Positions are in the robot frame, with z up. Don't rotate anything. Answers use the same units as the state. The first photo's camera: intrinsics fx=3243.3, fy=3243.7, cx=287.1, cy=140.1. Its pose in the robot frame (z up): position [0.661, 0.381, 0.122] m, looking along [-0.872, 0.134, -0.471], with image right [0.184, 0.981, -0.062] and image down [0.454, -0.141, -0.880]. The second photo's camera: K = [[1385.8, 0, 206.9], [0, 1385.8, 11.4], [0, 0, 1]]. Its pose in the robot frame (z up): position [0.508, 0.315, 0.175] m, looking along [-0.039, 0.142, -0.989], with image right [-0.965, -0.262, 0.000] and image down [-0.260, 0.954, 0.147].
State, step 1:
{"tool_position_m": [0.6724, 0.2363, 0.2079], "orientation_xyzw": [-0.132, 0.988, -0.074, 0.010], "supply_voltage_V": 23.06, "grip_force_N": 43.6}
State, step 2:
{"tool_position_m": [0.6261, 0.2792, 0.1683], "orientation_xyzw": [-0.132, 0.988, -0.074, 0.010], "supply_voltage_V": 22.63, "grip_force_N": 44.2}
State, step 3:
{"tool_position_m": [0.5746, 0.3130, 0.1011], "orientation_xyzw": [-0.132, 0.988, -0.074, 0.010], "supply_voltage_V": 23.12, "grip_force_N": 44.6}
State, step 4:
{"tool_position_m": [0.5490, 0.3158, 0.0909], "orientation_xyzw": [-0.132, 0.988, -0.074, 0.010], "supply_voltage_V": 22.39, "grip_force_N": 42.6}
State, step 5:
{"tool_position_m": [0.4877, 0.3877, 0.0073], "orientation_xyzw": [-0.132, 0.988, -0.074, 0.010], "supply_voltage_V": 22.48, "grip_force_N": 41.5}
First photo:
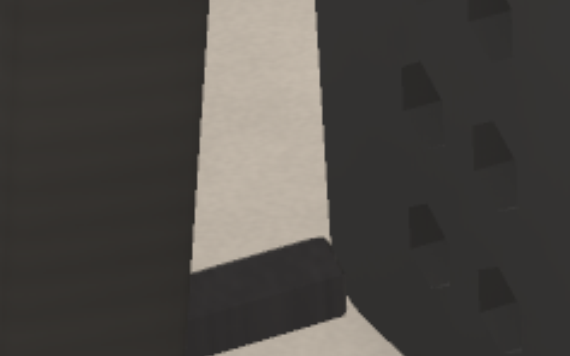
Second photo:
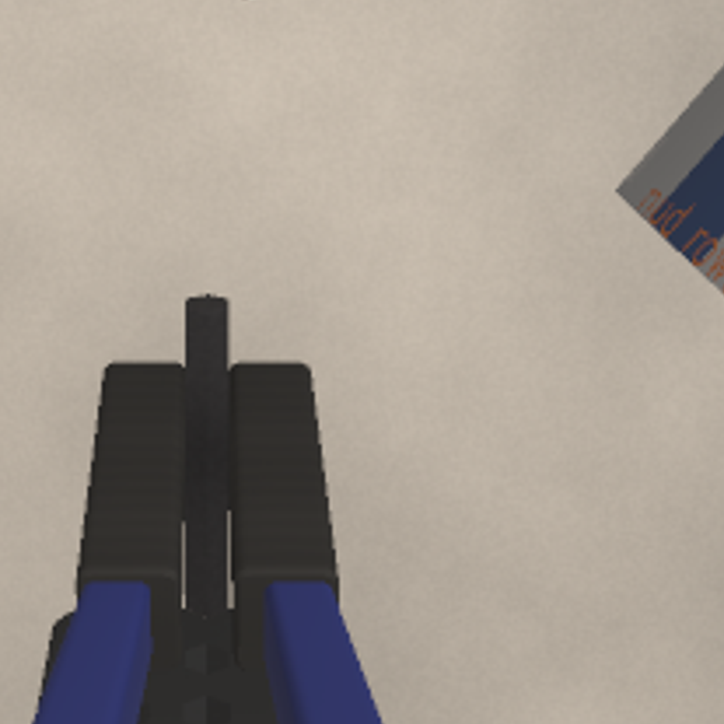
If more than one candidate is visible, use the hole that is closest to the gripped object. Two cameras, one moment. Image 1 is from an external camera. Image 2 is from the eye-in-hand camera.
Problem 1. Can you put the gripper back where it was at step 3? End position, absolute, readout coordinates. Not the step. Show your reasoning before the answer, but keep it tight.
Now at [0.4877, 0.3877, 0.0073]
Move by [0.0869, -0.0747, 0.0938]
x: 0.4877 + 0.0869 = 0.5746
y: 0.3877 - 0.0747 = 0.3130
z: 0.0073 + 0.0938 = 0.1011
Final answer: [0.5746, 0.3130, 0.1011]
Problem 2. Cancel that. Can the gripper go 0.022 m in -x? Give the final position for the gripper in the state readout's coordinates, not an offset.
[0.4657, 0.3877, 0.0073]
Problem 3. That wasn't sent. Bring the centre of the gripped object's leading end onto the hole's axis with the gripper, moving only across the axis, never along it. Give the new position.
[0.4877, 0.3877, 0.0073]
